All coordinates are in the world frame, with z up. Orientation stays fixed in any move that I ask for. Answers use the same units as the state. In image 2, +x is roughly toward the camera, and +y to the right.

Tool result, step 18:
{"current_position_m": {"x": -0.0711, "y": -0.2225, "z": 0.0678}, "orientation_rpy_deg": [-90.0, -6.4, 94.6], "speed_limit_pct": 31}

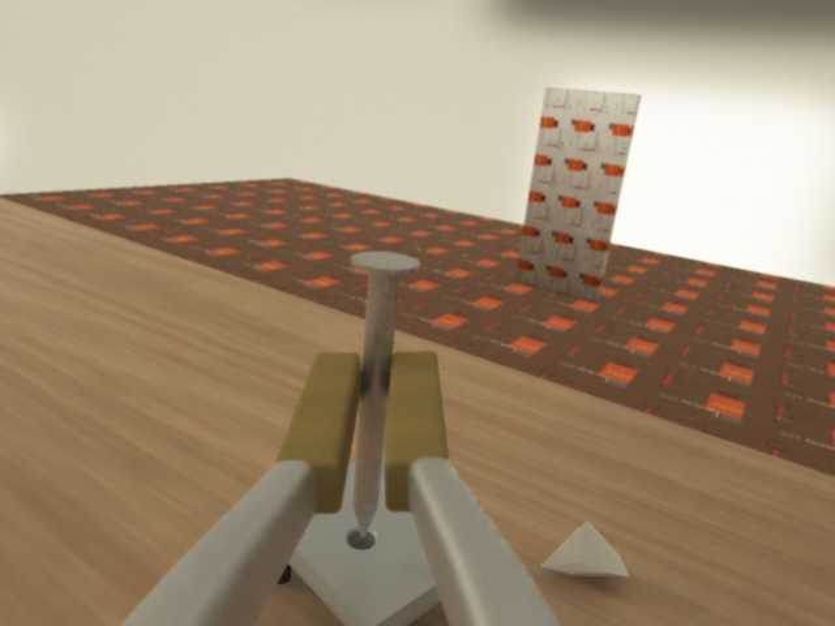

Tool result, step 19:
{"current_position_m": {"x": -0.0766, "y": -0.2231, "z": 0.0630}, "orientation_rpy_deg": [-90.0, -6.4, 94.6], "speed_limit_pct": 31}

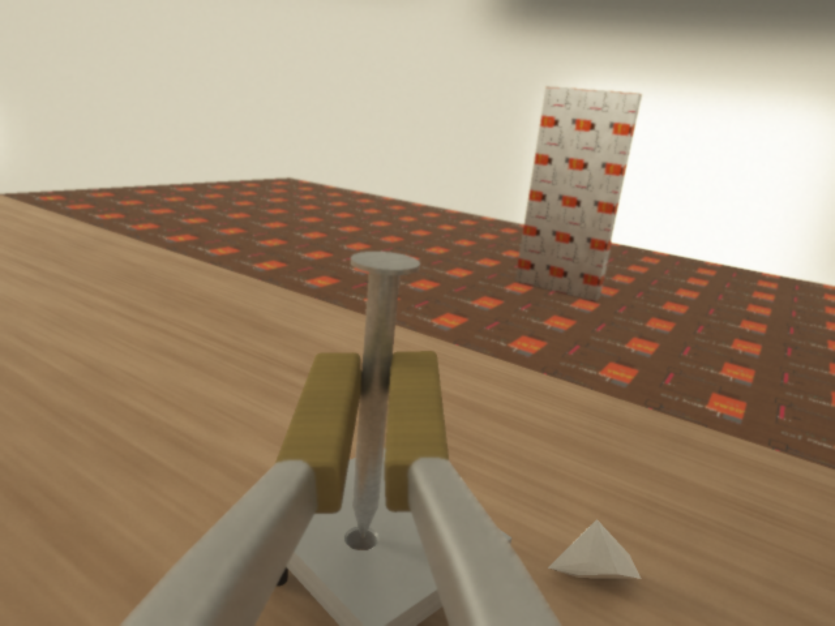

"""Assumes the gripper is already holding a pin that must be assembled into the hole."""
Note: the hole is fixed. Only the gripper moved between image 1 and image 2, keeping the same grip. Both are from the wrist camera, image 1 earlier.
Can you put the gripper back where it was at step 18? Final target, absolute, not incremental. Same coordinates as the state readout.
{"x": -0.0711, "y": -0.2225, "z": 0.0678}
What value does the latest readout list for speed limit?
31%
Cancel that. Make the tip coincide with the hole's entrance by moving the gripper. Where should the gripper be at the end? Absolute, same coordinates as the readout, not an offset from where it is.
{"x": -0.0763, "y": -0.2233, "z": 0.0628}
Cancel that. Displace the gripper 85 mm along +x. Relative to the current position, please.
{"x": 0.0850, "y": 0.0000, "z": 0.0000}
